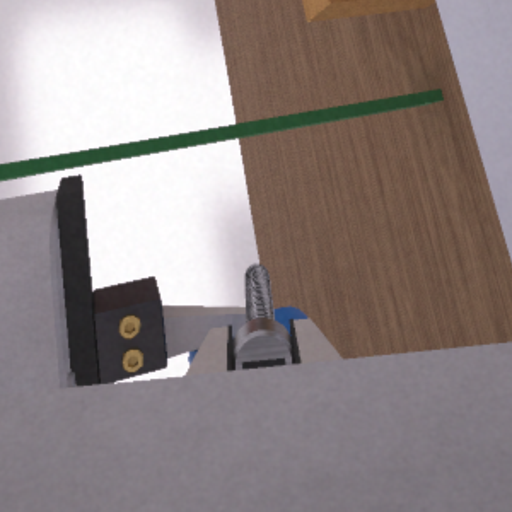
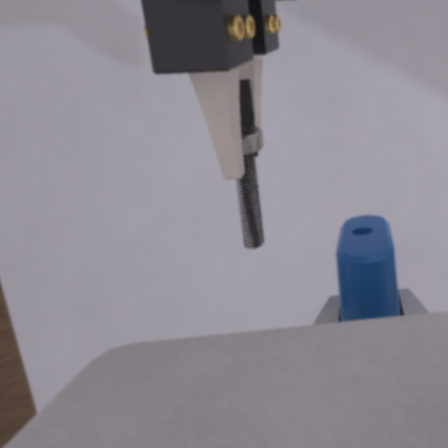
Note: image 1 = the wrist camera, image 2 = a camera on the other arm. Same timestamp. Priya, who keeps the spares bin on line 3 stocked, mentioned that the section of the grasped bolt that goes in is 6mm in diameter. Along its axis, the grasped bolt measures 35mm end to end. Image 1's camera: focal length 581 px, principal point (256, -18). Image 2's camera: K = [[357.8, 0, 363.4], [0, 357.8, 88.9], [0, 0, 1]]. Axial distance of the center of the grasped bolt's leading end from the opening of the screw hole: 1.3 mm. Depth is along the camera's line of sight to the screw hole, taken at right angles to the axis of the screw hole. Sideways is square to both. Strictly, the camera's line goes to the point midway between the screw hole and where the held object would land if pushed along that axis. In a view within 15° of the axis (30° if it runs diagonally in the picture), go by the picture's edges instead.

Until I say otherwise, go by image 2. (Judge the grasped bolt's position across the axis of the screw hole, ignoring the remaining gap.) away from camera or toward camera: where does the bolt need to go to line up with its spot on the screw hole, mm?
away from camera, 1 mm
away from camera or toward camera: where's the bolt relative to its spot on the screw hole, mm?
toward camera, 1 mm
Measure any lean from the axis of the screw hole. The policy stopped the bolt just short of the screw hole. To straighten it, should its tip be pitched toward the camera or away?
Its tip should be pitched toward the camera.
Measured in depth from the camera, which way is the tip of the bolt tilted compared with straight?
Away from the camera
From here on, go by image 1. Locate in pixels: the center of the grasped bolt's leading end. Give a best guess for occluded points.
(256, 275)
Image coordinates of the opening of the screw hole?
(292, 406)
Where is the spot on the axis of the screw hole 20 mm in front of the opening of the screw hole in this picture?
(325, 463)
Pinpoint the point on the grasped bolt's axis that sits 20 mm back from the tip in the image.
(260, 320)
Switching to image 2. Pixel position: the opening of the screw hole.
(362, 231)
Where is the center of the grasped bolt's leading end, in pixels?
(254, 243)
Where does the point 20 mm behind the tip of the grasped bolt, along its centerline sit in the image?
(246, 181)
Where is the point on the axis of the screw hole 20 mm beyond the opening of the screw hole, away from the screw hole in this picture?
(357, 167)
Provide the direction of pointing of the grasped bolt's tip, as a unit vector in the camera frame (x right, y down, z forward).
[0.04, 0.98, 0.21]
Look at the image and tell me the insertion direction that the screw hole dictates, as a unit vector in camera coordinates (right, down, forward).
[0.08, 1.00, -0.05]
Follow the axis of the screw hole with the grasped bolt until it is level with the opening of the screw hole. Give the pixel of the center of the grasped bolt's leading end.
(254, 247)
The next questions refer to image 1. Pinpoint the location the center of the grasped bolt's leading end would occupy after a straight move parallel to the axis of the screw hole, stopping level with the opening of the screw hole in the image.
(255, 273)
